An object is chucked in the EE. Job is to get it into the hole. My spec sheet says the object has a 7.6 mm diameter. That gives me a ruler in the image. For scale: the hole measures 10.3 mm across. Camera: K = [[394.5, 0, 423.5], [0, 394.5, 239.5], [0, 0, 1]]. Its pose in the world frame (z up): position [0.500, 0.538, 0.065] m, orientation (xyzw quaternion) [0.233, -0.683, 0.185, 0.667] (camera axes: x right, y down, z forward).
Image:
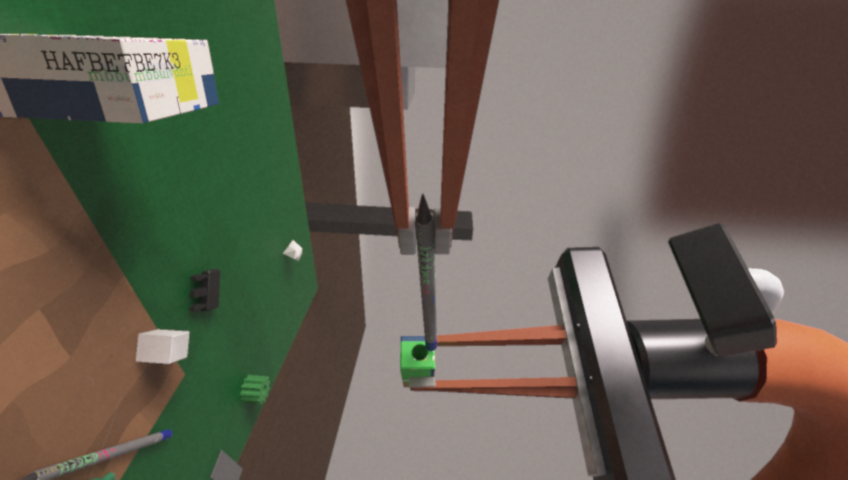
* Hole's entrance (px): (419, 352)
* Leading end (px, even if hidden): (431, 346)
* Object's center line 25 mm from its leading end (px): (430, 329)
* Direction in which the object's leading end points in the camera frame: [0.04, 0.61, 0.79]
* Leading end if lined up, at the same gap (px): (419, 351)
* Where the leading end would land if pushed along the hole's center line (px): (431, 346)
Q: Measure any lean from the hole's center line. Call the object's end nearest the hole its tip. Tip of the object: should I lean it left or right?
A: Left.
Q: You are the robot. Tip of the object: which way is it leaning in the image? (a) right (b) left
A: a
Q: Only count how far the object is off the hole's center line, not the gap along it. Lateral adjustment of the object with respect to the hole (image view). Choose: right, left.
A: Left
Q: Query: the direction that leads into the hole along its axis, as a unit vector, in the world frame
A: [-1.00, -0.01, 0.00]
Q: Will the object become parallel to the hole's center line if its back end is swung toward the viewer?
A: Yes
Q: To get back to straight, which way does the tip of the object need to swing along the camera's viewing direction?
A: Away from the camera
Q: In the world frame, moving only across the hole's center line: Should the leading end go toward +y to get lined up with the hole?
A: Yes
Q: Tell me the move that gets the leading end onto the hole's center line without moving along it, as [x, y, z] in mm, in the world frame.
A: [-0.1, 4.2, -7.3]
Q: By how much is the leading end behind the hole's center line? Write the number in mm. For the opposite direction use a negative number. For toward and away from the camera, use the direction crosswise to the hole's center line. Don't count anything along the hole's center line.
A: 3.6
